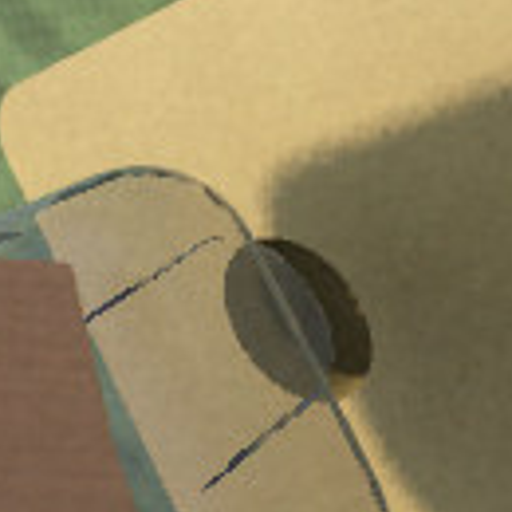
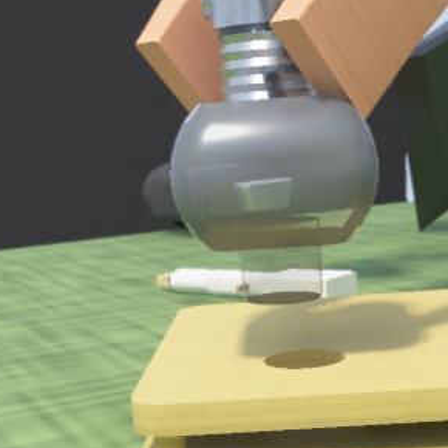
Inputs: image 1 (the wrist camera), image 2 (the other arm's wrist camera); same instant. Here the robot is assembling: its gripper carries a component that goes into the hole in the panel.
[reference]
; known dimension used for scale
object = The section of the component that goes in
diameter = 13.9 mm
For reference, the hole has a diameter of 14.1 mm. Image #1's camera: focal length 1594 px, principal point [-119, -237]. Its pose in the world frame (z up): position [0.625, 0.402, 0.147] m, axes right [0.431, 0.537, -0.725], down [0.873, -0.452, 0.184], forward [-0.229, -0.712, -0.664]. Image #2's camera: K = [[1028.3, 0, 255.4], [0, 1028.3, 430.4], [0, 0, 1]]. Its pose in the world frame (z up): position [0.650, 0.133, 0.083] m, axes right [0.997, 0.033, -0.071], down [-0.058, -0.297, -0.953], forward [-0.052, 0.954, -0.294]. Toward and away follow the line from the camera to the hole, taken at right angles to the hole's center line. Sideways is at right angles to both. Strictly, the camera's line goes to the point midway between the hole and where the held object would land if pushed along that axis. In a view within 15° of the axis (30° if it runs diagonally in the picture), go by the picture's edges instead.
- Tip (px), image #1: [256, 320]
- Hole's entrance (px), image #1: [295, 319]
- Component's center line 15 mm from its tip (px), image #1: [135, 408]
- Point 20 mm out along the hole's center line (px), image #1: [147, 430]
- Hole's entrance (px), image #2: [304, 358]
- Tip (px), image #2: [283, 297]
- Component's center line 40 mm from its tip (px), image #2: [267, 54]
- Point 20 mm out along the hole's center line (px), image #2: [297, 241]
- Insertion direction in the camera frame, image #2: [0.07, 0.95, 0.29]
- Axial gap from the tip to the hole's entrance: 9.8 mm
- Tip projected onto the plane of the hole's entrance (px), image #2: [286, 352]
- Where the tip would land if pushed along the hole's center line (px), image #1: [324, 269]

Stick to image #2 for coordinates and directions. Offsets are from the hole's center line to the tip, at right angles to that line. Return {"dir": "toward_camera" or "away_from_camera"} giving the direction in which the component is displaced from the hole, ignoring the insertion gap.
{"dir": "away_from_camera"}

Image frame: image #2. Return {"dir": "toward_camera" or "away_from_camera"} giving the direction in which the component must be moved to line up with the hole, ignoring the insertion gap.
{"dir": "toward_camera"}

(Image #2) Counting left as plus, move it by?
-3.0 mm
